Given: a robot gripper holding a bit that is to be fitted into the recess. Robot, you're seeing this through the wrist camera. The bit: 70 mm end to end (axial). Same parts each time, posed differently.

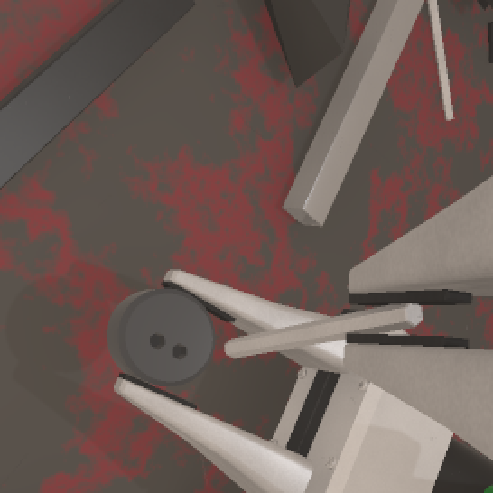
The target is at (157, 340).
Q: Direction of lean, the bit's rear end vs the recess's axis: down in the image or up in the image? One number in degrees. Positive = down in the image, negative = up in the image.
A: -6.9

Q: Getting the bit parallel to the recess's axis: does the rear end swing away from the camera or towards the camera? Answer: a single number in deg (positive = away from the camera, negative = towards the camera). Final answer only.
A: -3.5

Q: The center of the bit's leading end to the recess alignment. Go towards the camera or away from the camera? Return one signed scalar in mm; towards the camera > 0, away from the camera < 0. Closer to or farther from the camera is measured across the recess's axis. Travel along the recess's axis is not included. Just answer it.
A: -3

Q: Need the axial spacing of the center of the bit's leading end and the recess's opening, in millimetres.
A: 68 mm

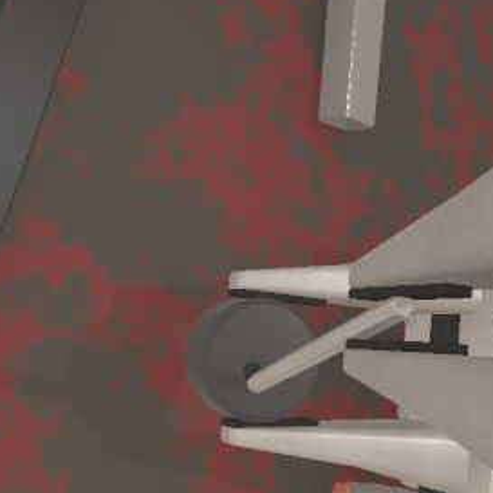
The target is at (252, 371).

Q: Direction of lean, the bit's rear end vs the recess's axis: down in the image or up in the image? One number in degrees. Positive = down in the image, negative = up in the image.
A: -16.0

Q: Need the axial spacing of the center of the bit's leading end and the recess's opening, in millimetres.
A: 3 mm

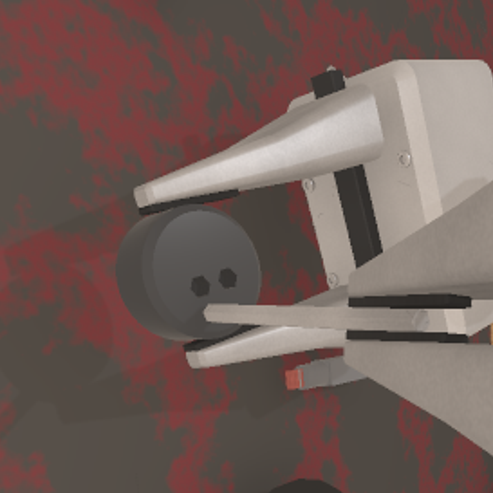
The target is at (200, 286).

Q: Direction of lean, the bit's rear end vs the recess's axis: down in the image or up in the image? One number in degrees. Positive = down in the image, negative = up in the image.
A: +3.9

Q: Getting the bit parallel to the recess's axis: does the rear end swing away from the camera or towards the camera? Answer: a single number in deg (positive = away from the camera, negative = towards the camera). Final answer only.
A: -0.7

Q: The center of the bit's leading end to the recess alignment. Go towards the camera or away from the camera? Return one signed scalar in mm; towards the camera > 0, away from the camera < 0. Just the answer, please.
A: +1

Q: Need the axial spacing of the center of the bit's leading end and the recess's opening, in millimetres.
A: 1 mm

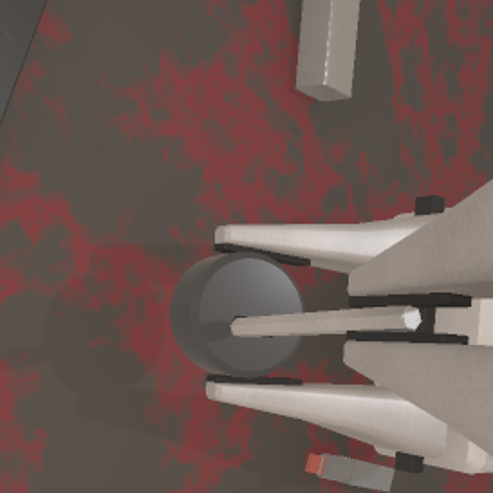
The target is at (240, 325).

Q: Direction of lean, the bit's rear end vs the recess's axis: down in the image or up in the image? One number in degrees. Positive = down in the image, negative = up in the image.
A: -2.1

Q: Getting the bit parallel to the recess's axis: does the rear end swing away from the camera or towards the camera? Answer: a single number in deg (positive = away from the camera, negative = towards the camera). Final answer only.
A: -0.8

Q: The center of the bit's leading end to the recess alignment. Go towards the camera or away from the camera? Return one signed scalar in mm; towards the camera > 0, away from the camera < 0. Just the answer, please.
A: -2

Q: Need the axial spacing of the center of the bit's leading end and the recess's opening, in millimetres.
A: 3 mm

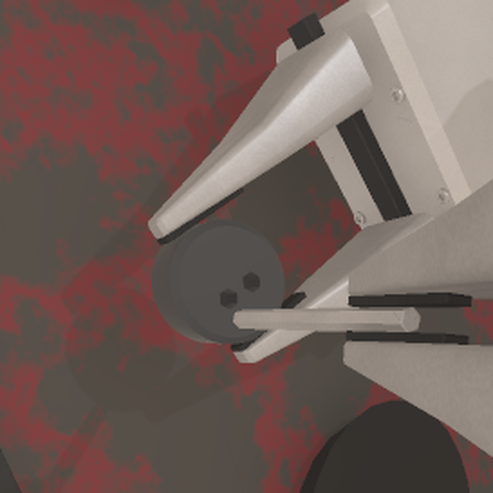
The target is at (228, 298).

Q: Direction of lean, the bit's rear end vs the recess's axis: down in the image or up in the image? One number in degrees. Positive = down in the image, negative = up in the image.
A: 0.0

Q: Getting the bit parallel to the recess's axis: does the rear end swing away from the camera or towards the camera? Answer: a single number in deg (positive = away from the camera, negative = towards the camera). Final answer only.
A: 0.0

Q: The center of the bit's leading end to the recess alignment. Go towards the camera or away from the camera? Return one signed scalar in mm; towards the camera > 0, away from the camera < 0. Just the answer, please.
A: -2

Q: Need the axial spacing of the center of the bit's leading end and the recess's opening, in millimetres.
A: 11 mm

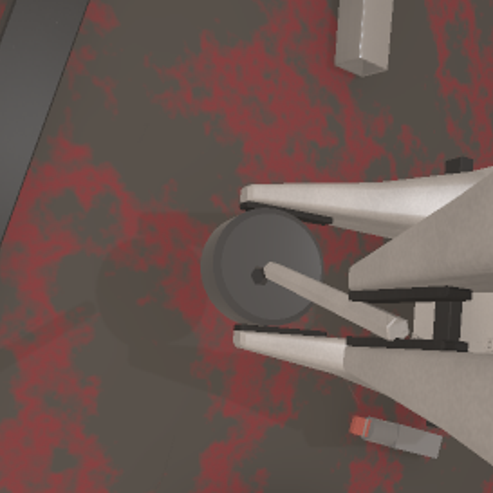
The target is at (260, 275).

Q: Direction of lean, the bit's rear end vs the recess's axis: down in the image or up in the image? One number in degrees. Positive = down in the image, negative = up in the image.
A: +12.2

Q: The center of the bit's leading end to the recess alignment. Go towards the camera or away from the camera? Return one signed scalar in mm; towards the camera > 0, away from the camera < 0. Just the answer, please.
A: -3

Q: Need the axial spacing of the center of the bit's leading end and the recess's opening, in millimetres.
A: 17 mm

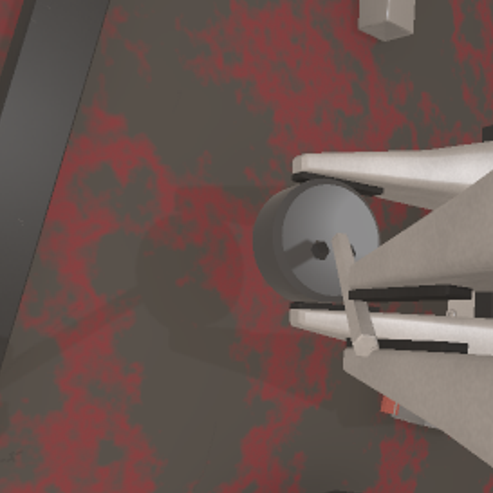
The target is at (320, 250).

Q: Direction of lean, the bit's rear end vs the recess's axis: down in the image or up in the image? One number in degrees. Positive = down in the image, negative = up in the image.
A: +15.7

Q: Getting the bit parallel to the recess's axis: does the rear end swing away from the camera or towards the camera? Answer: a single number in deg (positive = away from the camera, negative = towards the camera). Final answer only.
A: +28.7

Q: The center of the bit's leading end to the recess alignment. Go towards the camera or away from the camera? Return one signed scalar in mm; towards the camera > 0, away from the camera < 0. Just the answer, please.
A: +3

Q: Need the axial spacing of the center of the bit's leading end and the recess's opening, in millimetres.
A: 7 mm

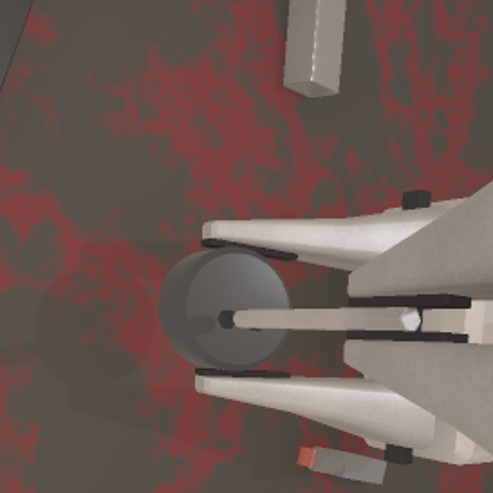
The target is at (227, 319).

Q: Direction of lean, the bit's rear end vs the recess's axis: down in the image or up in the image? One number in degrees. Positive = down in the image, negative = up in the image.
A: 0.0

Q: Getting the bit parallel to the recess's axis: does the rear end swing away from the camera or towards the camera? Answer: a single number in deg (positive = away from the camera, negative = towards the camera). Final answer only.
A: 0.0

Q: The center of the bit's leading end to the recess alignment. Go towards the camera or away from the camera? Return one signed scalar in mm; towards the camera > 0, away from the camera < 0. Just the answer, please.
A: 0

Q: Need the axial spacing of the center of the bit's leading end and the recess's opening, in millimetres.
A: 8 mm
